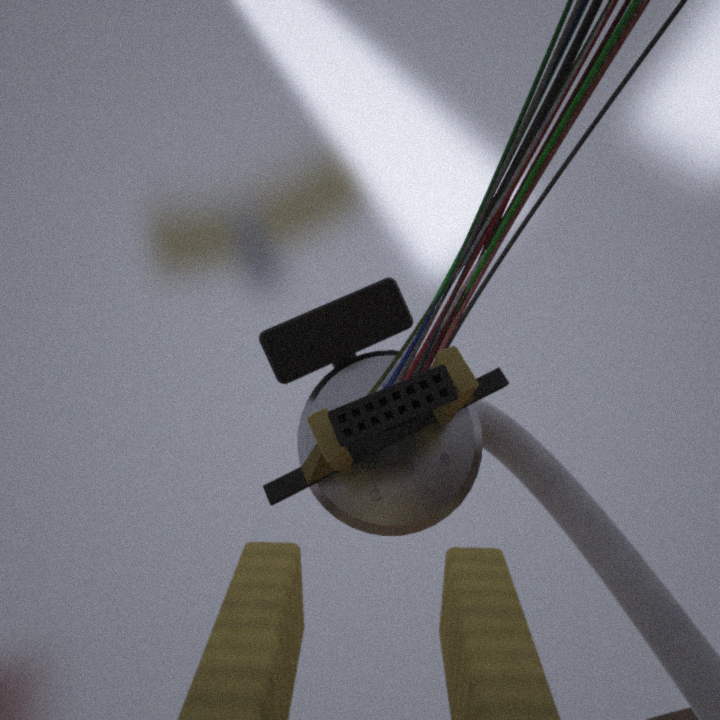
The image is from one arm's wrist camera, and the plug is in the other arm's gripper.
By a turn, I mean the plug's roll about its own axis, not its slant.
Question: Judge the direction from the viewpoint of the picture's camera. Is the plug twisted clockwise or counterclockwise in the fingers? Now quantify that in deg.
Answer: 4 degrees clockwise
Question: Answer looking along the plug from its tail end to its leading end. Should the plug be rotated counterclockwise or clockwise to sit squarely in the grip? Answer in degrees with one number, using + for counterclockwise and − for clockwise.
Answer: -4
